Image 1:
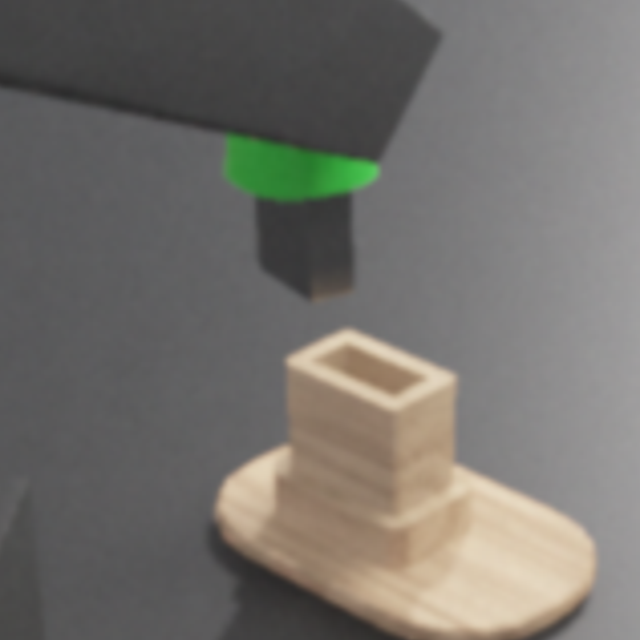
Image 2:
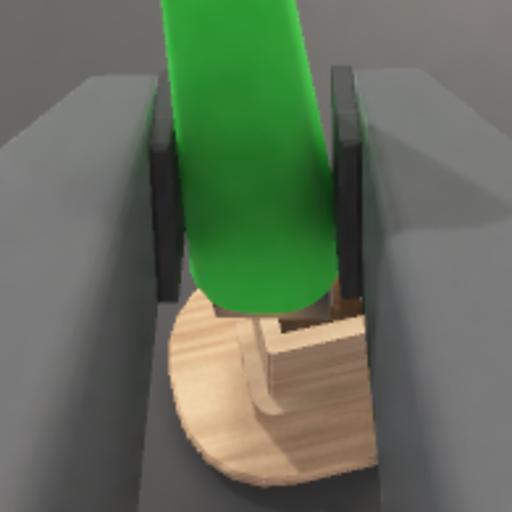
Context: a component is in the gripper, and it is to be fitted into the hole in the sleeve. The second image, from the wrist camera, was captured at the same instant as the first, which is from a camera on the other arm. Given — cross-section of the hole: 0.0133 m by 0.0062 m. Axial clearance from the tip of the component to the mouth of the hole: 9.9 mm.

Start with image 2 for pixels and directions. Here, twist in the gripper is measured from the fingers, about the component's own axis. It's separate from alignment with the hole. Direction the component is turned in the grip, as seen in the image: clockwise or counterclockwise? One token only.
clockwise
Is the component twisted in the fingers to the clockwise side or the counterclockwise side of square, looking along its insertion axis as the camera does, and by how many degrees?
the clockwise side, 4 degrees
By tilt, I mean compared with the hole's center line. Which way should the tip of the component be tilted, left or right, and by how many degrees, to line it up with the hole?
Left, 3 degrees
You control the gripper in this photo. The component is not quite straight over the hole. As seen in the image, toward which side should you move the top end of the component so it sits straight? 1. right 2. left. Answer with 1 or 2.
1
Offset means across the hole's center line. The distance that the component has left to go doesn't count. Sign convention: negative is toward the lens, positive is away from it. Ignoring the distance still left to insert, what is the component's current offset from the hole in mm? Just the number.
-4.4
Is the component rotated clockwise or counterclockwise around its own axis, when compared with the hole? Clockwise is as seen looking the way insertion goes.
Clockwise
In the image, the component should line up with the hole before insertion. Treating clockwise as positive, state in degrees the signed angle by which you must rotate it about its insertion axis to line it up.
-16°
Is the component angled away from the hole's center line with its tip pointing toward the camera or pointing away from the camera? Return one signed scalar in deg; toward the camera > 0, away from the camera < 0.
1
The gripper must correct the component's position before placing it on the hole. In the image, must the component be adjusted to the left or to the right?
To the right
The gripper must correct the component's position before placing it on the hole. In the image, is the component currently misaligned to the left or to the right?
To the left
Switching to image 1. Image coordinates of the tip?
[306, 280]
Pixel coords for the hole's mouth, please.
[370, 369]
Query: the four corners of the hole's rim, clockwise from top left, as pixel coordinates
[309, 360], [347, 341], [431, 378], [393, 397]
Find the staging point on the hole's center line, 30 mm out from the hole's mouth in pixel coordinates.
[366, 125]
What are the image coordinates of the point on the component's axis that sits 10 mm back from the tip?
[302, 198]
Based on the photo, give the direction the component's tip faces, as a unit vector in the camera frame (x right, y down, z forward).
[0.02, 0.91, 0.40]
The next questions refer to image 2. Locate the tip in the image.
[274, 296]
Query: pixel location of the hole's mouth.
[330, 297]
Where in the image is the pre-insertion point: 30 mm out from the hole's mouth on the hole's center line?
[336, 172]
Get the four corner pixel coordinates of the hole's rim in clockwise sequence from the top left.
[269, 285], [378, 261], [392, 309], [281, 334]
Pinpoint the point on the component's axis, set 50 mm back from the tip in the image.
[233, 39]
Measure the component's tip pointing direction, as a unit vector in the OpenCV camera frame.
[0.07, 0.61, 0.79]
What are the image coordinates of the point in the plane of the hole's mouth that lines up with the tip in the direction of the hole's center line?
[275, 331]
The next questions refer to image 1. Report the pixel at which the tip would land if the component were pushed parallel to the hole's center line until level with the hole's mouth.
[308, 357]
